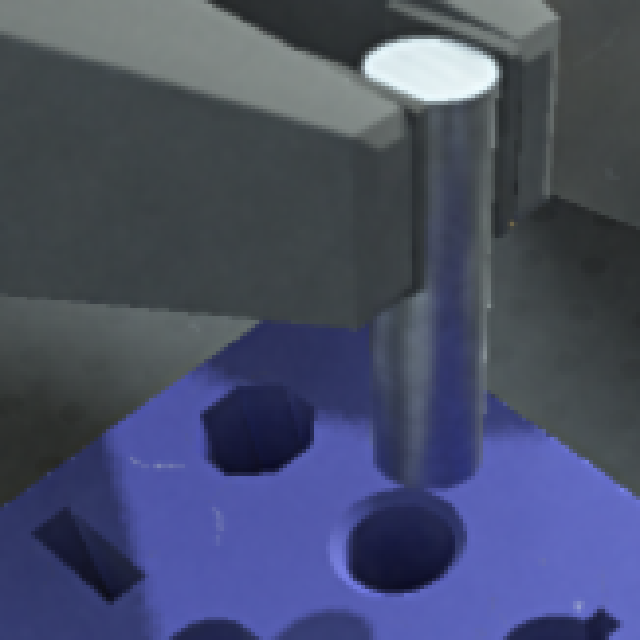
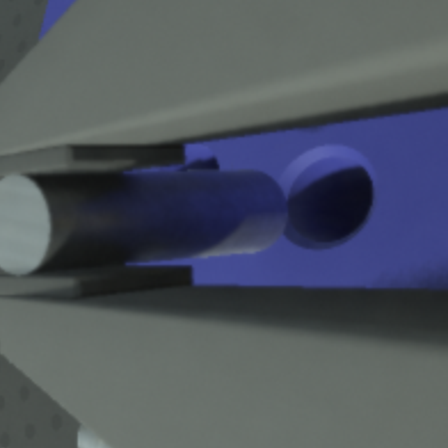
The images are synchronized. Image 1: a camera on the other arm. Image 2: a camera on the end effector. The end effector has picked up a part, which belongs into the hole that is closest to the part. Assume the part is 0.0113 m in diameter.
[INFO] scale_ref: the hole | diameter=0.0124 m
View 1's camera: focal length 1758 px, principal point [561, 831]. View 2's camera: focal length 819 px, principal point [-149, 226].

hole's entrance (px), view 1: [397, 541]
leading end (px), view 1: [427, 456]
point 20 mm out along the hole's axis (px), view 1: [367, 413]
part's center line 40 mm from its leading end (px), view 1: [430, 77]
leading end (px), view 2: [248, 210]
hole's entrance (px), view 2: [322, 197]
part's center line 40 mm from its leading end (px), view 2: [20, 224]
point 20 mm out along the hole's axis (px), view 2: [227, 164]
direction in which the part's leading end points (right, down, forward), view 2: [0.88, -0.05, 0.48]
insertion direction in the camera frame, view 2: [0.87, 0.19, 0.45]
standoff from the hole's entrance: 11 mm
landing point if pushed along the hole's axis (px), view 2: [300, 227]
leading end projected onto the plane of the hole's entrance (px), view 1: [441, 526]

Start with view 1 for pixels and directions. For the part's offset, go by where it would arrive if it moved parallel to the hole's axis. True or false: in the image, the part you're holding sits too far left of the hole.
False

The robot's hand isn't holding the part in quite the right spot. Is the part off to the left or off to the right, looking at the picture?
It's off to the right.

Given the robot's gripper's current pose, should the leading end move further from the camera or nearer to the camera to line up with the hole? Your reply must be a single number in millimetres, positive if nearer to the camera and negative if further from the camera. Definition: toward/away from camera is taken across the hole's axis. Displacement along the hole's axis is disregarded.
+1

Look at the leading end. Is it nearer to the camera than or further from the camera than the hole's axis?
further

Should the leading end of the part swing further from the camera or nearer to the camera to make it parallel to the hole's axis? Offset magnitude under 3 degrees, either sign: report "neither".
further

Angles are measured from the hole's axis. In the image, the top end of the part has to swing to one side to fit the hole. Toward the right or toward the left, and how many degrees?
Toward the left, 10°

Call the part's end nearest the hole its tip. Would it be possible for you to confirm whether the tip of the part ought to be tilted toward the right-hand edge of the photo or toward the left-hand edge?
It ought to be tilted toward the right-hand edge.
